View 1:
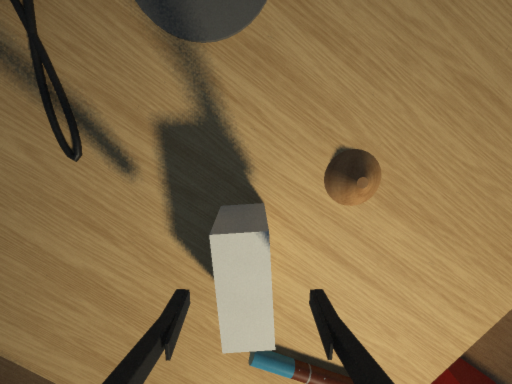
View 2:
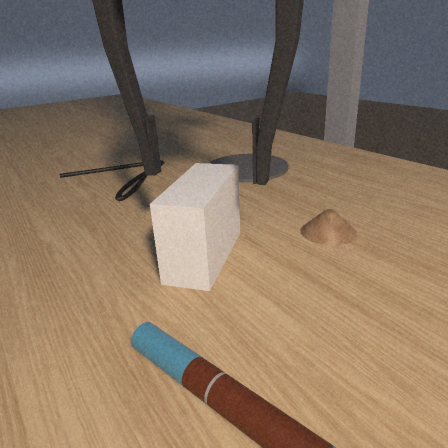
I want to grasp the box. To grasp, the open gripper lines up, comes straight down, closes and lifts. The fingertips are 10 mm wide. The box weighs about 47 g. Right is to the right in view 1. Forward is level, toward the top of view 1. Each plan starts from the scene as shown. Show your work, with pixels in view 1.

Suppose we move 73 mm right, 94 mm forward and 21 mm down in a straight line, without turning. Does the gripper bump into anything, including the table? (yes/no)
Path of the gripper's tip: (250, 296) to (367, 141)
Height above the table: 64 mm to 44 mm
After 24 mm, a finger hits the box at (212, 259).
Answer: yes

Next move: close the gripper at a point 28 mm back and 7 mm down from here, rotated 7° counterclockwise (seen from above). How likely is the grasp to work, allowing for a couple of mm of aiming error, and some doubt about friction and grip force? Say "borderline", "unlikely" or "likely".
Open fingertips: (195, 332) and (305, 321)
Their height above the table: 57 mm
Way in: clear.
The fingers overlap it by 4 mm from their tips.
Width at the pads: 35 mm
Once gripped, the pads press on it head-on.
Weight: about 47 g
Center of mass: (245, 270), 26 mm horizontally from the middle of where it's gripped
The pads can hold that.
Answer: likely
